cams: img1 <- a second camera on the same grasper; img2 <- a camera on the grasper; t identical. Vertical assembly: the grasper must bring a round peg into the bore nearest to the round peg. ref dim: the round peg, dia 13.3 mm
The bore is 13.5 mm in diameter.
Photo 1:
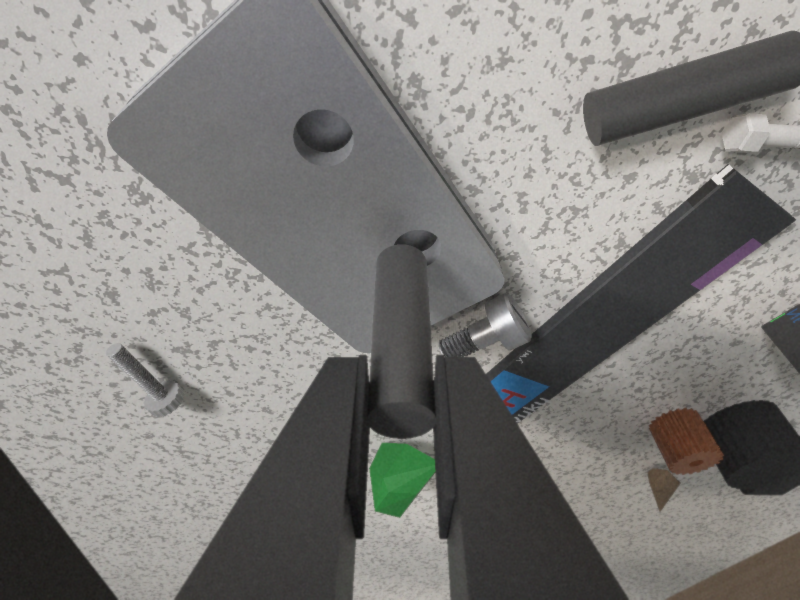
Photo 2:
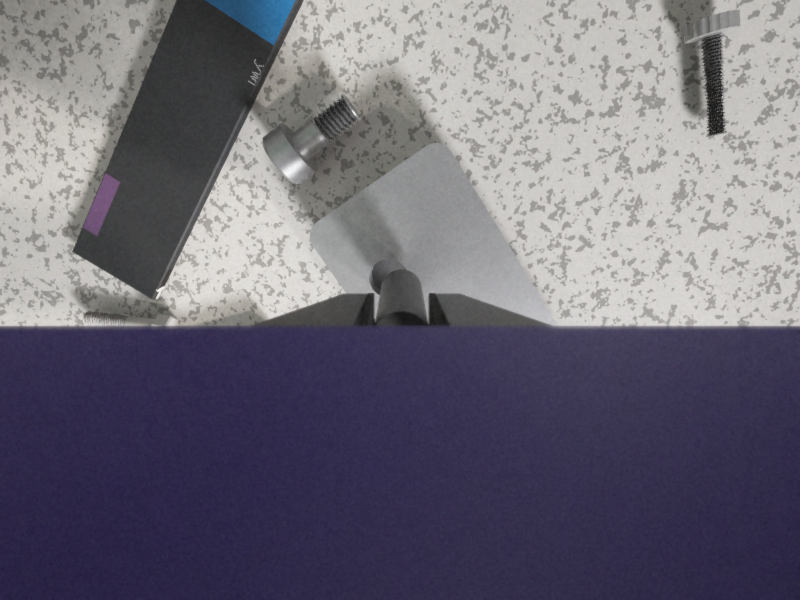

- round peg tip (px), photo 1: (401, 264)
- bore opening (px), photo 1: (417, 249)
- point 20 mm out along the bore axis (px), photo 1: (424, 300)
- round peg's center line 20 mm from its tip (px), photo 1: (401, 320)
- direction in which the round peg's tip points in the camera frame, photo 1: [0.00, -0.70, 0.71]
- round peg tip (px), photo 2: (401, 289)
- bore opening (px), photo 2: (388, 278)
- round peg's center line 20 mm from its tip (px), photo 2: (401, 306)
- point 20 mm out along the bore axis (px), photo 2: (382, 293)
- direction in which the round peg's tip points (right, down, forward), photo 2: [0.00, -0.27, 0.96]
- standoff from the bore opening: 8 mm
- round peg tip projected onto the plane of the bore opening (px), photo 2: (403, 283)
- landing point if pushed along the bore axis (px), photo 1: (399, 245)
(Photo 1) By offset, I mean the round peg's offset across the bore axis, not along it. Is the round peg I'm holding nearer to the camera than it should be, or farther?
It's nearer than it should be.
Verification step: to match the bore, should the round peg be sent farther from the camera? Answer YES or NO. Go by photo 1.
YES
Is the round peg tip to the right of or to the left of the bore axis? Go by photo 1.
left
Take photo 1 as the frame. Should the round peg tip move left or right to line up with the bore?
right
